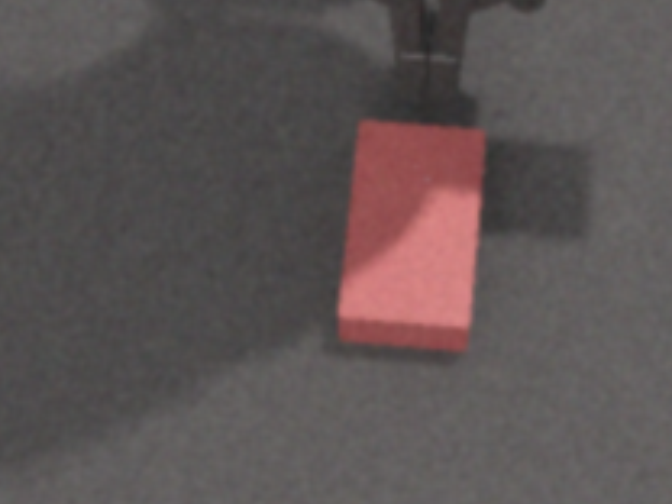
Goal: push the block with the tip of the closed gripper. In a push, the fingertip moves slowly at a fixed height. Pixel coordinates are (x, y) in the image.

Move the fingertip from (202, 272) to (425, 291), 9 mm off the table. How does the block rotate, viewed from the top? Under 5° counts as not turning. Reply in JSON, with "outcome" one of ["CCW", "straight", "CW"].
{"outcome": "CCW"}
